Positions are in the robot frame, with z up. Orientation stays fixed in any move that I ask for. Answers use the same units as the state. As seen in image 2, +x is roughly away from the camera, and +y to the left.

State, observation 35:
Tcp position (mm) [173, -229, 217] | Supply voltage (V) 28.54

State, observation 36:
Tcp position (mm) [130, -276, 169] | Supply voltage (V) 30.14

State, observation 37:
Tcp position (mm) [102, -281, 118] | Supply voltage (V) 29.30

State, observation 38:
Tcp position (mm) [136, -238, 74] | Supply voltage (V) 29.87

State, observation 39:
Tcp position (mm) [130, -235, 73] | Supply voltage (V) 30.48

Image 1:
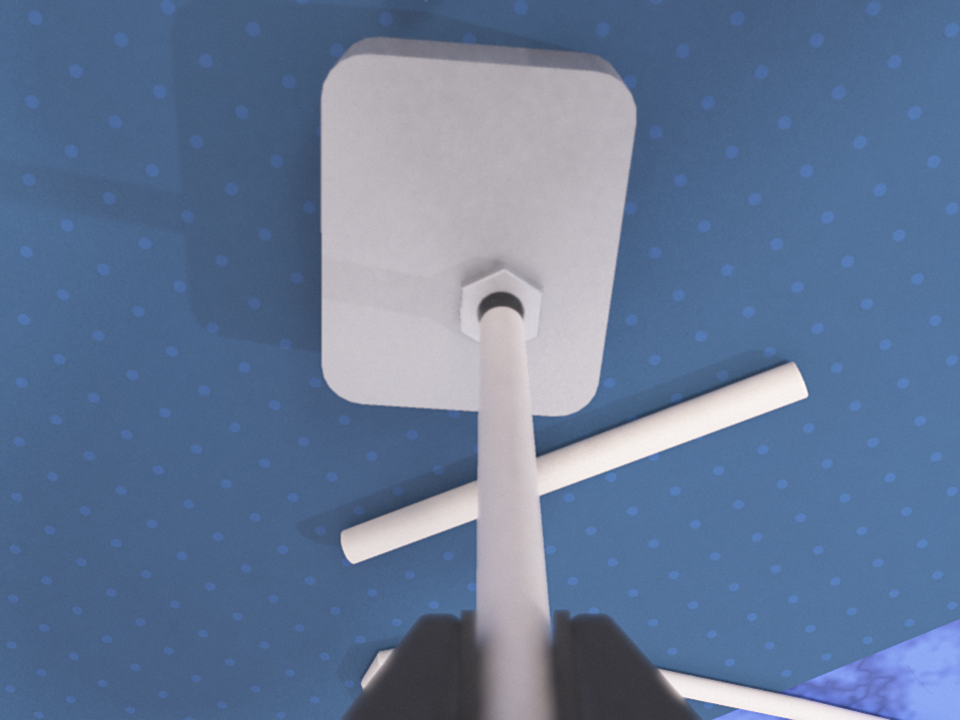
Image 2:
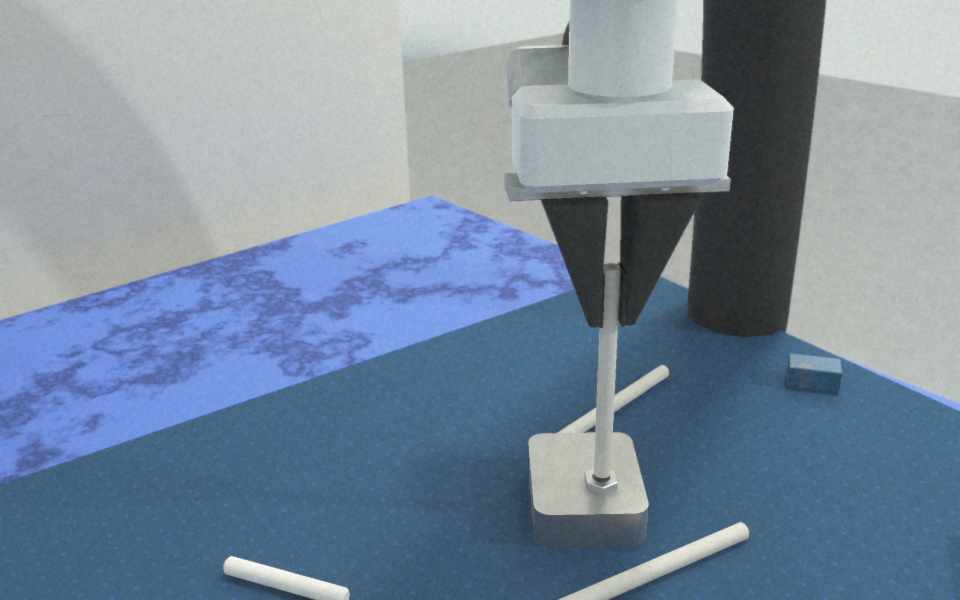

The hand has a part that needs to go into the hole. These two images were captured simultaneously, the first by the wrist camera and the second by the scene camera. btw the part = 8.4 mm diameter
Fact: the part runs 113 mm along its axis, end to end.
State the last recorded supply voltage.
30.48 V
